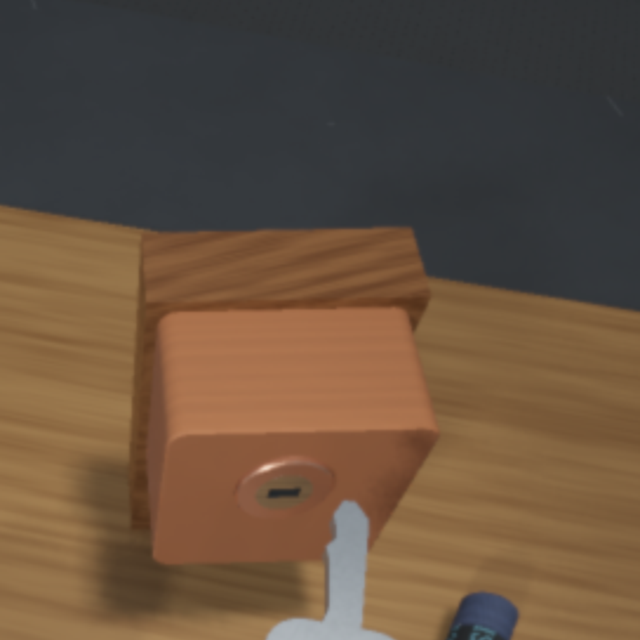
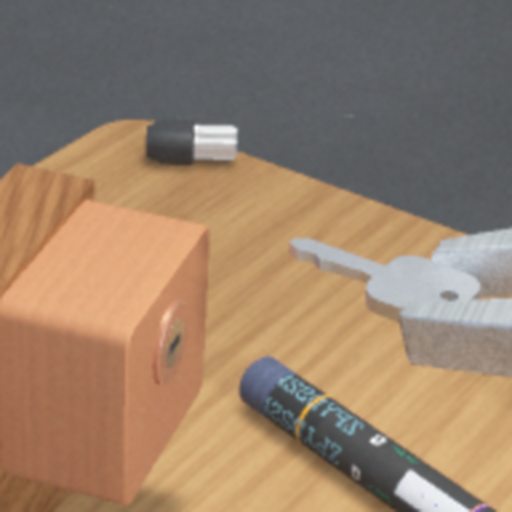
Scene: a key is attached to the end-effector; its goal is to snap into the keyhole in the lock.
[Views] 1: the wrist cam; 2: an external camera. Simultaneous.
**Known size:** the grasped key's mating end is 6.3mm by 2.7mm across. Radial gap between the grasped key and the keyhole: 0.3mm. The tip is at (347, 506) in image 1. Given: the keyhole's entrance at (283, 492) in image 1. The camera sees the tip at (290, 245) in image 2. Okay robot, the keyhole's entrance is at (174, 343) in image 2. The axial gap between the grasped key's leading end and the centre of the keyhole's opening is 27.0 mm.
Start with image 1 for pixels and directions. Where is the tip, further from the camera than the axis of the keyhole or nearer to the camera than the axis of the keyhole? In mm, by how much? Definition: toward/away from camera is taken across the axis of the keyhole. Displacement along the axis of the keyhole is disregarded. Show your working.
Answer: Image 1: tip at (347, 506), keyhole at (283, 492)
Image 2: tip at (290, 245), keyhole at (174, 343)
Let g be the gap along the axis, d the offset away from image 1's camera, and s the offset to the right in image 1
s ≈ 10.6 mm
In image 1 it looks 4.0 mm out along the axis: 0.83 g + 0.56 d - 0.02 s = 4.0
In image 2 it looks -27.1 mm across the axis (down is positive): 0.56 d - 0.83 s = -27.1
Solving: g = 27.1 mm, d = -32.7 mm
=> Nearer, 32.7 mm

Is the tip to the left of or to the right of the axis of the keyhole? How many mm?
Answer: Right, 10.6 mm

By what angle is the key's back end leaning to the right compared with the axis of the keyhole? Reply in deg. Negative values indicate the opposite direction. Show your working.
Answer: Tip at (347, 506)
20 mm back along its center line: (338, 616)
If it were straight, that would be at (369, 618)
The difference has a component of 30.9 px to the left
At about 7.07 px/mm, that's 30.9 / 7.07 = 4.4 mm
Its back end leans asin(4.4 / 20) = 13° that way, so its tip points to the right
=> -13
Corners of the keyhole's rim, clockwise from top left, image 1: (269, 488), (301, 487), (298, 497), (266, 497)
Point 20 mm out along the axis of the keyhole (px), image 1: (296, 573)
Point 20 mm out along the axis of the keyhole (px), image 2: (254, 362)
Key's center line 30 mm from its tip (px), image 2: (410, 289)
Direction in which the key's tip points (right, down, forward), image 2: [-0.84, -0.34, 0.42]
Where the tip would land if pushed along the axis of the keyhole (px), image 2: (177, 221)
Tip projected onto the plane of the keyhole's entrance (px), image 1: (321, 377)

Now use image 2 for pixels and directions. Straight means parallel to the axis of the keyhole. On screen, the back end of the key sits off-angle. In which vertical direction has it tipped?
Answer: Down

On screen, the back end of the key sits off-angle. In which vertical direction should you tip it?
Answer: Up

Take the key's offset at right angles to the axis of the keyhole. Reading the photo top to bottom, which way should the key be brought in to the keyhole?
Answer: Toward the bottom

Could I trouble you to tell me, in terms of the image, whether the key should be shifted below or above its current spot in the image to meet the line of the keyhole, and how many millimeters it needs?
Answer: Below, 27.8 mm
